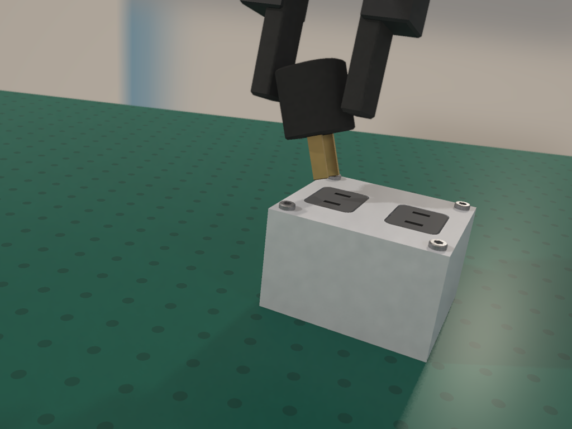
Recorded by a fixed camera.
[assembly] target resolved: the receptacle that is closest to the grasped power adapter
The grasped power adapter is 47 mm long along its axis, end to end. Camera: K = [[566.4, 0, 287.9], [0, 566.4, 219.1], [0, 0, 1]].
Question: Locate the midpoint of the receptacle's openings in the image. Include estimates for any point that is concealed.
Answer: (337, 198)

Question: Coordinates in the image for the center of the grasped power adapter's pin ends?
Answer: (327, 177)

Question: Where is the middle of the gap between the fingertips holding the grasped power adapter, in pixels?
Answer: (311, 107)

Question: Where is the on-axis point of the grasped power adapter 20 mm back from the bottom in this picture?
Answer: (319, 130)

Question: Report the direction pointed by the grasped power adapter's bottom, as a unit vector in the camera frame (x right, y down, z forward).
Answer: [0.16, 0.98, 0.11]

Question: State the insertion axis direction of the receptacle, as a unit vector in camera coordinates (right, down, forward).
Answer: [-0.10, 0.93, 0.37]

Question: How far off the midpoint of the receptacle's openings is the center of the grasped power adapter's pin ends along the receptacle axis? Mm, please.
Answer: 8 mm

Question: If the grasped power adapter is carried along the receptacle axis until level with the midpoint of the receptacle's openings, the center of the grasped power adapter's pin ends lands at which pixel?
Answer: (324, 195)

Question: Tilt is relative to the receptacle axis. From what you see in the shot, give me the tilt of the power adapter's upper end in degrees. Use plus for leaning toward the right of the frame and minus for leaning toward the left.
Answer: -16°

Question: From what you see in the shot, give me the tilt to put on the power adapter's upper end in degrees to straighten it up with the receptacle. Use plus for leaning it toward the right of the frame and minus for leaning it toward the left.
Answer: 16°

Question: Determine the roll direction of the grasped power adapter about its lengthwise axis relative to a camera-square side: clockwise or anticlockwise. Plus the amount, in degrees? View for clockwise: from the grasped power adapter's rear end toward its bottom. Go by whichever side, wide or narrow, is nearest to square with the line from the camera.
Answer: Clockwise, 23°

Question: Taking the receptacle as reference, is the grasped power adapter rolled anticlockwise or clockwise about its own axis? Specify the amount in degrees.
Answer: 0°

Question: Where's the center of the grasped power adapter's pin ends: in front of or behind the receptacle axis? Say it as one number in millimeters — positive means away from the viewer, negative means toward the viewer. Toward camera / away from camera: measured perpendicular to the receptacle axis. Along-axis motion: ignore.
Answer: 3

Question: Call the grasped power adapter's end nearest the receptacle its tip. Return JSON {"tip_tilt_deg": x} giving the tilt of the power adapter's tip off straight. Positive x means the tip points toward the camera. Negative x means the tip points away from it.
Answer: {"tip_tilt_deg": 14}

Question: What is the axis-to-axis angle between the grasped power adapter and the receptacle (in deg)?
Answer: 21°
